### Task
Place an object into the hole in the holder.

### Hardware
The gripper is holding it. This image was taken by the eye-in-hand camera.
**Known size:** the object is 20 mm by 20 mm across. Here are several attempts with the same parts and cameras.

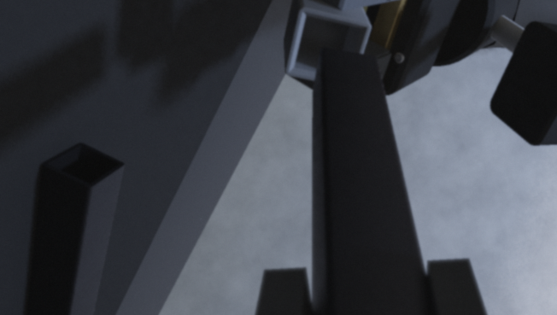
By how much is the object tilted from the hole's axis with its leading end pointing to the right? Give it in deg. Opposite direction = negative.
5

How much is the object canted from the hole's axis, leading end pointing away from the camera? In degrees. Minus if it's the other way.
-2

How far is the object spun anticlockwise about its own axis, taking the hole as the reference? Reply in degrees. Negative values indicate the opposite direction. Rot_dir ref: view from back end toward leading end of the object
5

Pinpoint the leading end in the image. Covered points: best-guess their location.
[344, 77]

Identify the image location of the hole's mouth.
[327, 50]

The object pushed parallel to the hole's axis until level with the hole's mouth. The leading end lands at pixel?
[339, 61]

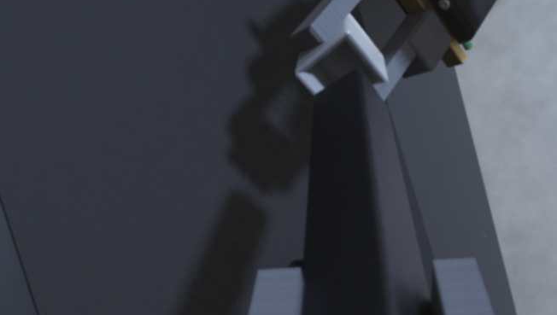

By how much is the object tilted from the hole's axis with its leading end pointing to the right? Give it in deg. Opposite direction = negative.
-2

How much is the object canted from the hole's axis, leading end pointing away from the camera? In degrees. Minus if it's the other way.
-2

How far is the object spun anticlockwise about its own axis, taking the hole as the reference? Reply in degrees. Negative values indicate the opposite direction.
-5

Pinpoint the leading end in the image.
[351, 101]

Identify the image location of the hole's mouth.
[341, 77]

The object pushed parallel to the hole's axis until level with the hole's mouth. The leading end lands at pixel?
[351, 88]

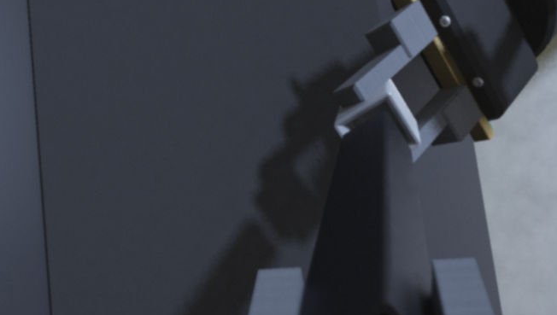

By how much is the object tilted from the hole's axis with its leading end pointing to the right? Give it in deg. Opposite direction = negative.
0

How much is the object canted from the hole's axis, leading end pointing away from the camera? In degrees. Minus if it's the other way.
0

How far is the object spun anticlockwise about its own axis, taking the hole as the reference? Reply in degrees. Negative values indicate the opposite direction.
0

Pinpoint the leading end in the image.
[377, 144]

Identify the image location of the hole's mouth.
[377, 135]

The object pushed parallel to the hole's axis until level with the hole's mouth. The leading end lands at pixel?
[377, 135]

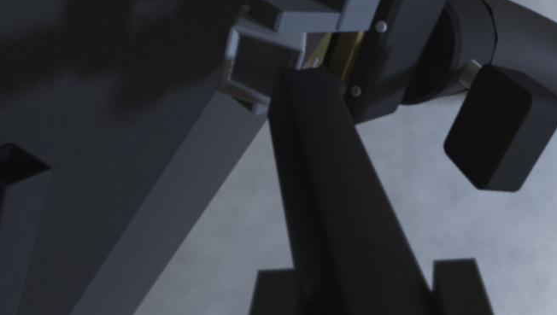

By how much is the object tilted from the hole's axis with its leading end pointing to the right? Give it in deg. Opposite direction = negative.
-11

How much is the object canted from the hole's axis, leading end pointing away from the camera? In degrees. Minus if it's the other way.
-1

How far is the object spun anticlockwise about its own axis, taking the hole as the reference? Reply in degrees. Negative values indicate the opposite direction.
2

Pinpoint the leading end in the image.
[300, 96]

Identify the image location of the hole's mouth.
[259, 70]

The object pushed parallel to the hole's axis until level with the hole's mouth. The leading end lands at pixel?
[300, 86]

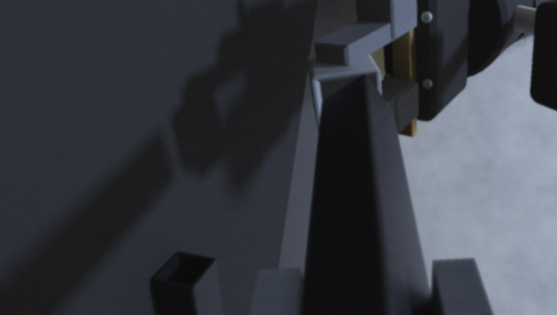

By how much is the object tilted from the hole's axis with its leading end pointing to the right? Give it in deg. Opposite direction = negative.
8

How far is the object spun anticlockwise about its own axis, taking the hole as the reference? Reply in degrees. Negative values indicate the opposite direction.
30

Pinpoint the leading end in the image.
[357, 108]

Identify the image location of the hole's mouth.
[348, 104]

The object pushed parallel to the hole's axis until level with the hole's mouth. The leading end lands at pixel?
[353, 96]

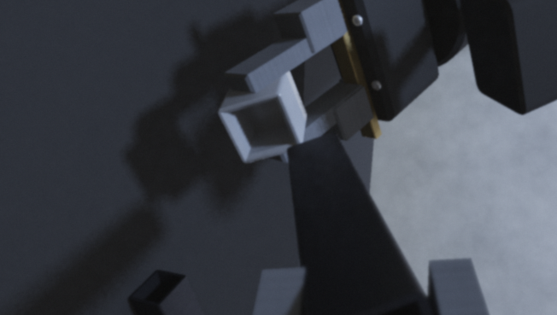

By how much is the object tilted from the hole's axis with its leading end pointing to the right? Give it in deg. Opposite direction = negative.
-5

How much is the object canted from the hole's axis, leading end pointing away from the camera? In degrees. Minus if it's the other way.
17

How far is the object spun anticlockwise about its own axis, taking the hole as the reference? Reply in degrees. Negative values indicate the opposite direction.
-1

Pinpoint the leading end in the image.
[319, 163]

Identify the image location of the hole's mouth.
[260, 130]

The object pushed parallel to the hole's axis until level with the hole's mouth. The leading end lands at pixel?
[320, 143]

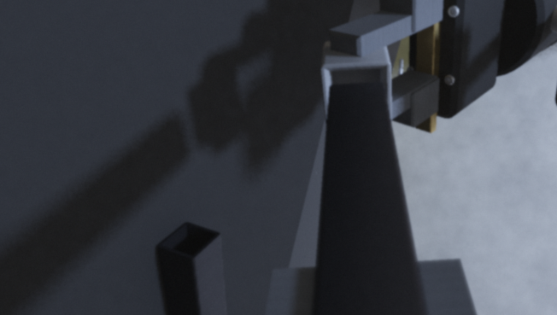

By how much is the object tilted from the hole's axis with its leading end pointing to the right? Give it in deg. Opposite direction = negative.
0

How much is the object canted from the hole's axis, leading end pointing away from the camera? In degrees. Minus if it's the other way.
0

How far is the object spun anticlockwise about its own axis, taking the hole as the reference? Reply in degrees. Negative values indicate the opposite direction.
0

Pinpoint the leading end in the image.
[357, 108]

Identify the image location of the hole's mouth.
[357, 95]

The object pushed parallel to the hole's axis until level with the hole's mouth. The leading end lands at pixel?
[357, 95]

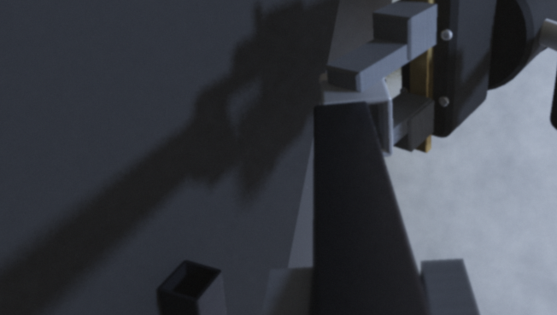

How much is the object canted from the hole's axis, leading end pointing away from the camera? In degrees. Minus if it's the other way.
6

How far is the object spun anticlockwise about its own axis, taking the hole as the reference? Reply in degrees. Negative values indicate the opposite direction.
-1

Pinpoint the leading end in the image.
[342, 128]

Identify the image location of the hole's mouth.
[358, 131]

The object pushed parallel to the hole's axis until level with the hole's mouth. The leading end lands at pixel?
[342, 125]
